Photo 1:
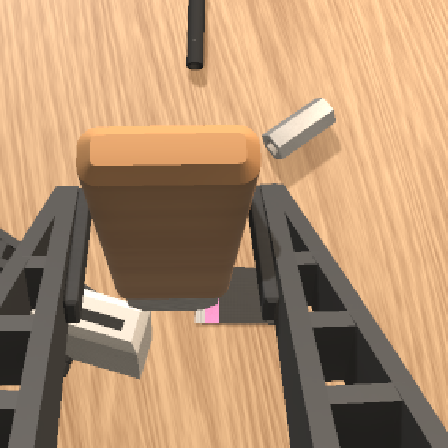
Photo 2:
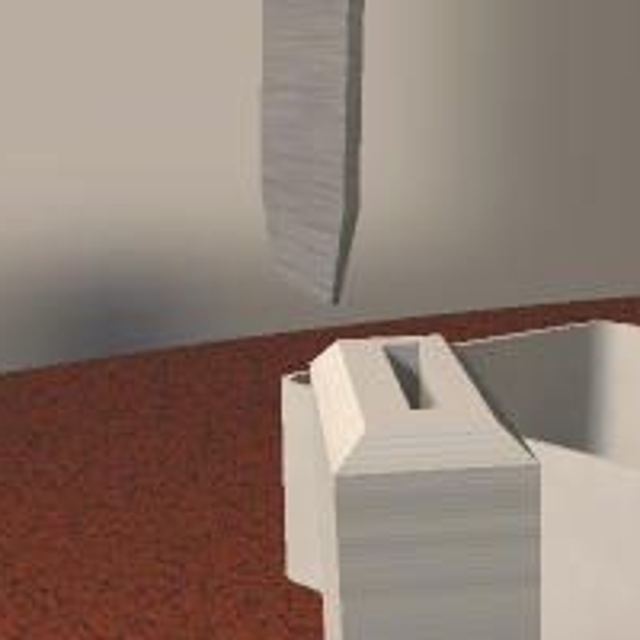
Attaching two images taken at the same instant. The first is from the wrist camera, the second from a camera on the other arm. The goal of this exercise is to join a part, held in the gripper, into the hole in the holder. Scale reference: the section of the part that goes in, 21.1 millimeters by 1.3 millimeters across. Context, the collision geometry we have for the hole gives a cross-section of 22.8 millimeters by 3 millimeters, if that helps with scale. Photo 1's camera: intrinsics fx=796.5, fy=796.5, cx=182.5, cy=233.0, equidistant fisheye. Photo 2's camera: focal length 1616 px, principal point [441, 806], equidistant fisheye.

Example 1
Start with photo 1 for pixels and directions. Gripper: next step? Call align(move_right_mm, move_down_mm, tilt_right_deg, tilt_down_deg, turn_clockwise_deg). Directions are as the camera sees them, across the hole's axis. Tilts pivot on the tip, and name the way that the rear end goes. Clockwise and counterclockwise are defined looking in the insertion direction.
align(-23.3, 0.5, 2, -3, 17)
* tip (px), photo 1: [172, 309]
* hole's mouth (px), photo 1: [79, 313]
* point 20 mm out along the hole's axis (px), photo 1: [71, 291]
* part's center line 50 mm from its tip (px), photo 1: [171, 256]
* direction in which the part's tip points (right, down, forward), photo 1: [-0.01, 0.29, 0.96]
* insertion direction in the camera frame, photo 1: [-0.03, 0.34, 0.94]
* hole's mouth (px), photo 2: [415, 373]
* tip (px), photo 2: [305, 292]
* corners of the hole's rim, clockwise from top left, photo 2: [381, 344], [419, 342], [456, 407], [410, 409]
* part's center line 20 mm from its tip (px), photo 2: [308, 54]
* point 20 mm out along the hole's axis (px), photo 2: [406, 91]
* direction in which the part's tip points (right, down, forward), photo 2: [-0.03, 0.89, 0.46]
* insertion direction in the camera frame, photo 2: [0.03, 0.89, 0.46]
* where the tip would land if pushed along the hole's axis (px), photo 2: [307, 325]
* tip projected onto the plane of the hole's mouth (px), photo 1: [172, 312]
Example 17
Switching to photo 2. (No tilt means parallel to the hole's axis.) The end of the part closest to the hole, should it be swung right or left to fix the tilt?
It should be swung right.
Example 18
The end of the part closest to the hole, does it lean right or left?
It leans left.
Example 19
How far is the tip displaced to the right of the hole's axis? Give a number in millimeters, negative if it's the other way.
-8.1
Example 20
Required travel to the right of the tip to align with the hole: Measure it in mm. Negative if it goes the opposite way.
8.1
